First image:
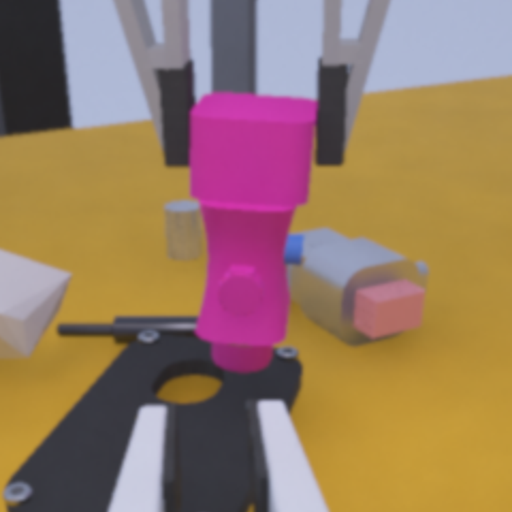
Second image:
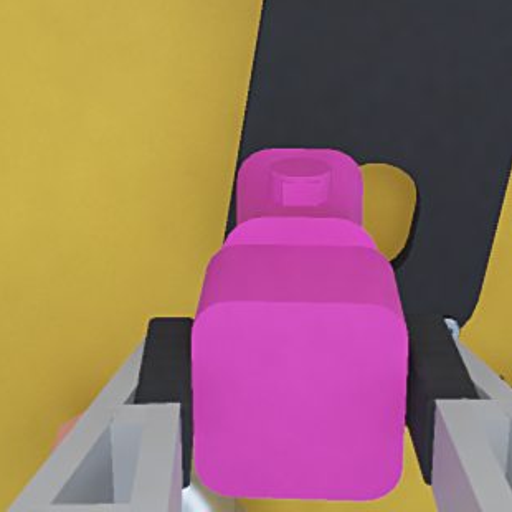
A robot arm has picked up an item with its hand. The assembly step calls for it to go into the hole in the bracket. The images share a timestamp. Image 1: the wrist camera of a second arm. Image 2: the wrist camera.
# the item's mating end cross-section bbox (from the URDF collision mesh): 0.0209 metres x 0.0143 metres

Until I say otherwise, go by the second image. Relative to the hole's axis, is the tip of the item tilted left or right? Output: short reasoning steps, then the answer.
Tip at (299, 222)
50 mm back along its center line: (298, 372)
If it were straight, that would be at (317, 375)
The difference has a component of 17.9 px left
At about 8.0 px/mm, that's 17.9 / 8.0 = 2.2 mm
Its tail end leans asin(2.2 / 50) = 3° that way, so its tip points right
Final answer: right
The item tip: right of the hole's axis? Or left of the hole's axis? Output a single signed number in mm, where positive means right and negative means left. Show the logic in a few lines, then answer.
Tip at (299, 222), hole at (371, 222)
Gap along the axis ≈ 10.8 mm
Pushed straight in, it lands at (296, 200)
Its miss has a component of 68.4 px left
Scale that way ≈ 5.3 px/mm
Offset = 68.4 / 5.3 = 12.9 mm
Final answer: -12.9
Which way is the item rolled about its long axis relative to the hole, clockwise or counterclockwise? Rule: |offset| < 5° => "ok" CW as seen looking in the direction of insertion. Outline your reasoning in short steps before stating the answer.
Across its tip, its midline runs from (260, 221) to (337, 222)
Matched to the hole, that would run from (261, 215) to (337, 228)
So it's rolled about 9° counterclockwise
Final answer: counterclockwise
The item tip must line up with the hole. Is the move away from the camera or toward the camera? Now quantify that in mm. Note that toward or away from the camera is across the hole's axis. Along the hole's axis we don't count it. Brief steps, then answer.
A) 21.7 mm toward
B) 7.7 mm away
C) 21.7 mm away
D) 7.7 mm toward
The second image: tip at (299, 222), hole at (371, 222)
The first image: tip at (242, 352), hole at (189, 380)
Let g be the gap along the axis, d the offset away from the second image's camera, and s the offset to the right in the second image
s ≈ -12.9 mm
In the second image it looks -3.7 mm out along the axis: 0.4 g + 0.91 d + 0.08 s = -3.7
In the first image it looks 6.3 mm out along the axis: 0.88 g + 0.47 d - 0.03 s = 6.3
Solving: g = 10.8 mm, d = -7.7 mm
Final answer: B
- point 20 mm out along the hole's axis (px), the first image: (186, 308)
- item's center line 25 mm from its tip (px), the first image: (248, 254)
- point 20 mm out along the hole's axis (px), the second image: (386, 267)
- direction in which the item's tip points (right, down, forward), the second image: [0.06, -0.26, 0.96]
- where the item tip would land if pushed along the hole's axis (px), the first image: (242, 391)
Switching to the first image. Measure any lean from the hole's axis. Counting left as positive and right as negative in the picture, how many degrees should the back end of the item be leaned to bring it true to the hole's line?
3°
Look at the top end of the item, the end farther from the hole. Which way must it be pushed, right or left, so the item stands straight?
Left
